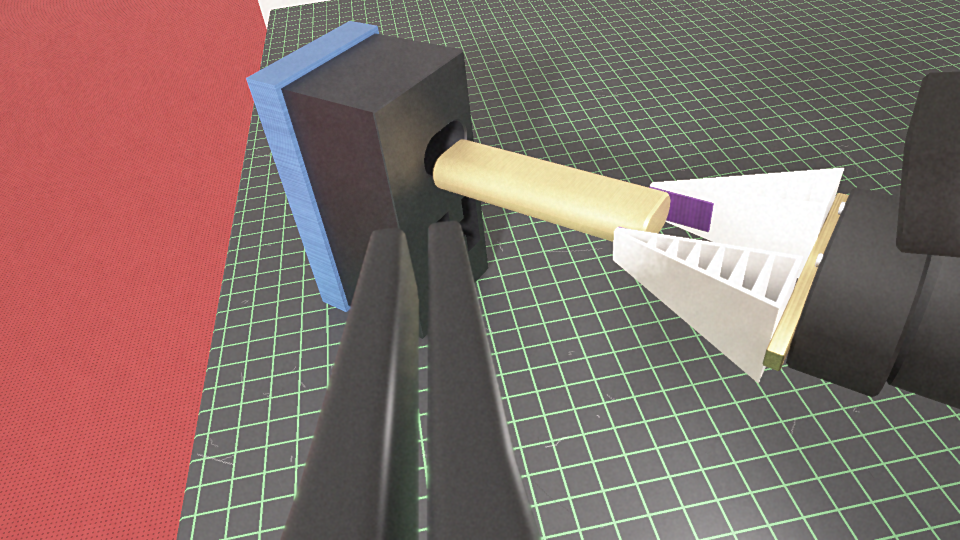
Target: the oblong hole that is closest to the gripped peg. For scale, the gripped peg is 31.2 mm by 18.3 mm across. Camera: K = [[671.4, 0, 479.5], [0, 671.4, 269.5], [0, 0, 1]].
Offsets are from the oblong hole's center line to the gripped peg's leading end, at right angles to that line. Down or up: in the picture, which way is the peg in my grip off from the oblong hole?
down
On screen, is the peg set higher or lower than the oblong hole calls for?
lower
